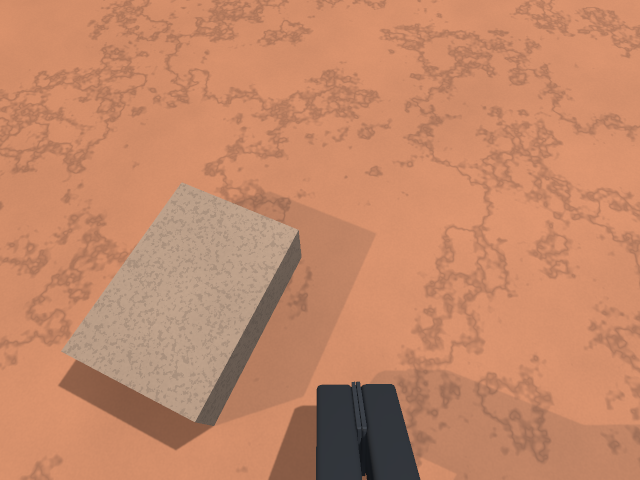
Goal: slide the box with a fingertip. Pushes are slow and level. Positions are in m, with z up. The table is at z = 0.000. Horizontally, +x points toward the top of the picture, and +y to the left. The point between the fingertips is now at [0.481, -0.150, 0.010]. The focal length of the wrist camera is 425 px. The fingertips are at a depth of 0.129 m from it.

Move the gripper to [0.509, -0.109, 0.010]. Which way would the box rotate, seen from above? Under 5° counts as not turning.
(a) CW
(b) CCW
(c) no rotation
c

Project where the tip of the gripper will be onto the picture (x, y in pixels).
[227, 312]

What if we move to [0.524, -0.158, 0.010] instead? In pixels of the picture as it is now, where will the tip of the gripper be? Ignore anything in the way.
[371, 271]

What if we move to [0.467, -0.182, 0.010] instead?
[465, 454]
